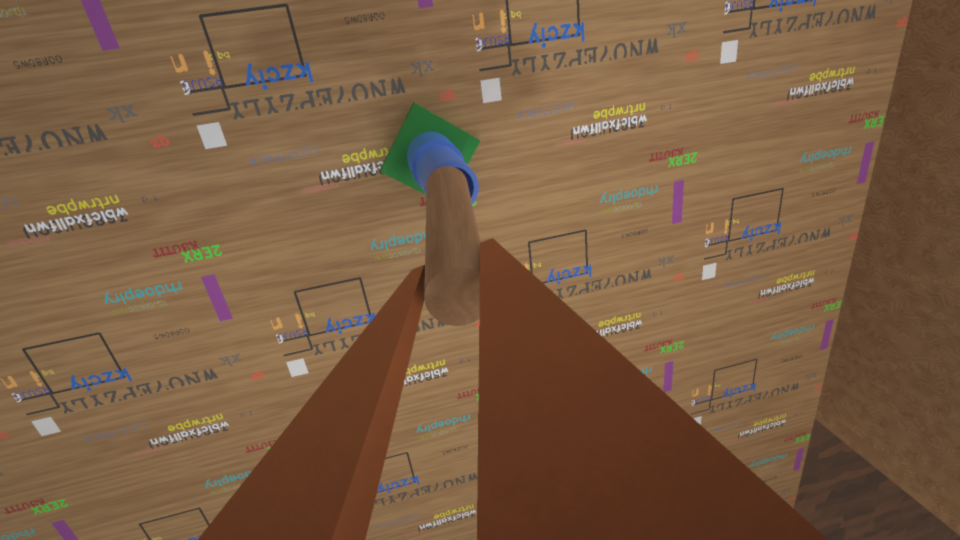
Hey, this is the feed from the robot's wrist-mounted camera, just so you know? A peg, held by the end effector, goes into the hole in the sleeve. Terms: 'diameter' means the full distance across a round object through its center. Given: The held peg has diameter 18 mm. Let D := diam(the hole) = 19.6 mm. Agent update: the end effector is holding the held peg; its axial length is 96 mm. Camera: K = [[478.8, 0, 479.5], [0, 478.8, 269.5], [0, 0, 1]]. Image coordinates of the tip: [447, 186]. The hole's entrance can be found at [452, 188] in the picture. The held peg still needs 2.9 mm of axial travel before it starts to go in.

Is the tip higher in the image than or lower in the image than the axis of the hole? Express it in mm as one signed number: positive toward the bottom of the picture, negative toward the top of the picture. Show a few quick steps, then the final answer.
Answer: Tip at [447, 186], hole at [452, 188]
Gap along the axis ≈ 2.9 mm
Pushed straight in, it lands at [446, 184]
Its miss has a component of 4.5 px toward the top of the picture
Scale that way ≈ 2.19 px/mm
Offset = 4.5 / 2.19 = 2.1 mm
Answer: -2.1

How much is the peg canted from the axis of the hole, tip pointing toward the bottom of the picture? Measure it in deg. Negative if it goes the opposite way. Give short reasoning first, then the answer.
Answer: Tip at [447, 186]
50 mm back along its center line: [451, 230]
If it were straight, that would be at [469, 221]
The difference has a component of 7.5 px toward the bottom of the picture
At about 2.72 px/mm, that's 7.5 / 2.72 = 2.8 mm
Its back end leans asin(2.8 / 50) = 3° that way, so its tip points toward the top of the picture
Answer: -3

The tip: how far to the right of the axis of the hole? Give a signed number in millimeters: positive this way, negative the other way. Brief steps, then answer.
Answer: Tip at [447, 186], hole at [452, 188]
Gap along the axis ≈ 2.9 mm
Pushed straight in, it lands at [446, 184]
Its miss has a component of 6.4 px left
Scale that way ≈ 2.21 px/mm
Offset = 6.4 / 2.21 = 2.9 mm
Answer: -2.9

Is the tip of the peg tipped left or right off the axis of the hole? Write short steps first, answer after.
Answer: Tip at [447, 186]
50 mm back along its center line: [451, 230]
If it were straight, that would be at [469, 221]
The difference has a component of 18.0 px left
At about 2.83 px/mm, that's 18.0 / 2.83 = 6.4 mm
Its back end leans asin(6.4 / 50) = 7° that way, so its tip points right
Answer: right
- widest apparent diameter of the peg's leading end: 41 px
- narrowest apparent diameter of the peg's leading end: 39 px
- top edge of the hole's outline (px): [452, 166]
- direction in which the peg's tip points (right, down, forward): [-0.09, -0.46, 0.88]
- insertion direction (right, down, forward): [-0.22, -0.40, 0.89]
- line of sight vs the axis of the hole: 17°
